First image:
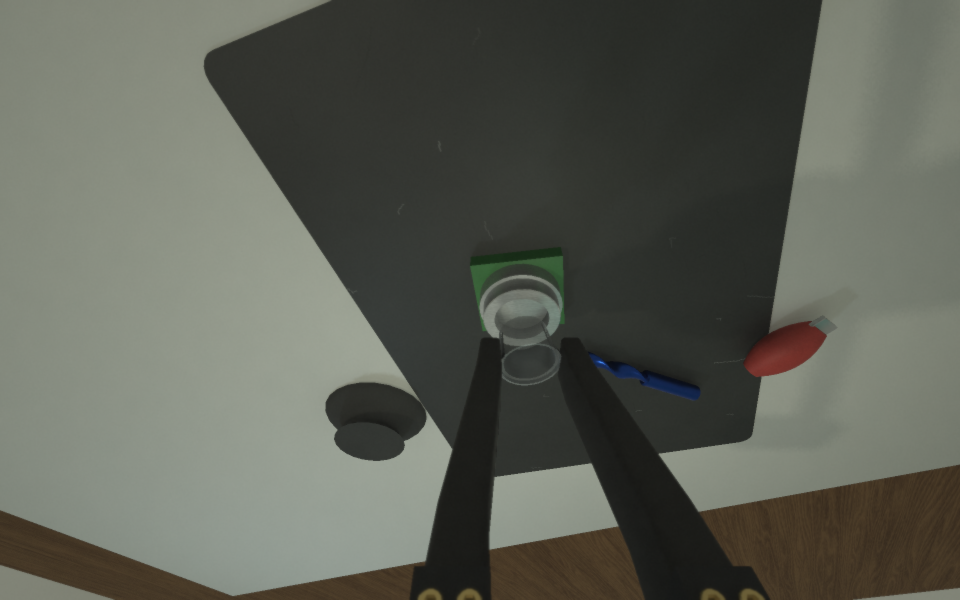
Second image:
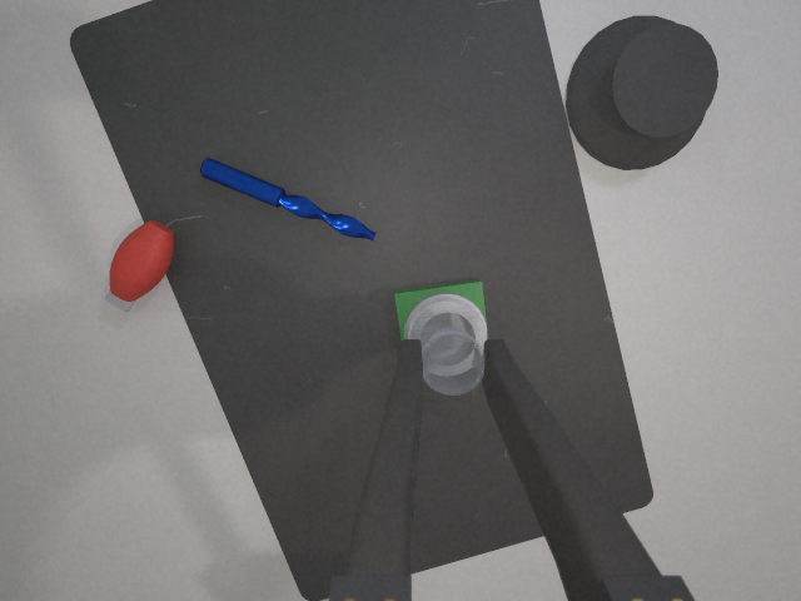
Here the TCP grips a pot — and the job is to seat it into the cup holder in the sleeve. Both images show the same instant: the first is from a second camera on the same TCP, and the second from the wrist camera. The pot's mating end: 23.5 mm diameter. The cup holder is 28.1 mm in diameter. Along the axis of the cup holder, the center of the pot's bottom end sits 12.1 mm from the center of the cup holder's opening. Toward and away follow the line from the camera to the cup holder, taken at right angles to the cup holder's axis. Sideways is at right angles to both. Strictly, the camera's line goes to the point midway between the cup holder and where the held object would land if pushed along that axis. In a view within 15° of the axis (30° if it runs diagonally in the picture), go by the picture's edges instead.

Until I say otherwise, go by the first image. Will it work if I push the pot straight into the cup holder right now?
No. Swing the pot's back end 6 deg left, pivoting on its leading end. Shift the pot 2.3 mm away from the camera. Then slide it straight in.

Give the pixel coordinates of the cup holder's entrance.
(521, 319)

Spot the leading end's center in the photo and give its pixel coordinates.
(522, 333)

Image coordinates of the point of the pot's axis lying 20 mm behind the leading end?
(530, 364)

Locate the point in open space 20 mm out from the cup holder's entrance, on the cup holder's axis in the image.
(524, 348)

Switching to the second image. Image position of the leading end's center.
(451, 350)

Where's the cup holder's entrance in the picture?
(447, 339)

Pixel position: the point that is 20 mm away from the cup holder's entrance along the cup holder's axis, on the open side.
(453, 351)

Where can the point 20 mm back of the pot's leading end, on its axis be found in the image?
(452, 363)

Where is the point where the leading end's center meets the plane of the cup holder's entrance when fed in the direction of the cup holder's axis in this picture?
(448, 343)

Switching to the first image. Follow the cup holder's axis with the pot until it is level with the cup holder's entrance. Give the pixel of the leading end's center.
(521, 316)

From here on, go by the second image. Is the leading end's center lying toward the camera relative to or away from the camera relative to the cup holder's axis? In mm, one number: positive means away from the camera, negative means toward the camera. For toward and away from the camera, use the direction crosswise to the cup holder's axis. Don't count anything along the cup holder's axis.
2.3

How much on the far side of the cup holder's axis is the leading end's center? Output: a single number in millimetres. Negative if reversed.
2.3

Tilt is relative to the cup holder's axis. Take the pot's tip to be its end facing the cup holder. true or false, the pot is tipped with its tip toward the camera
false
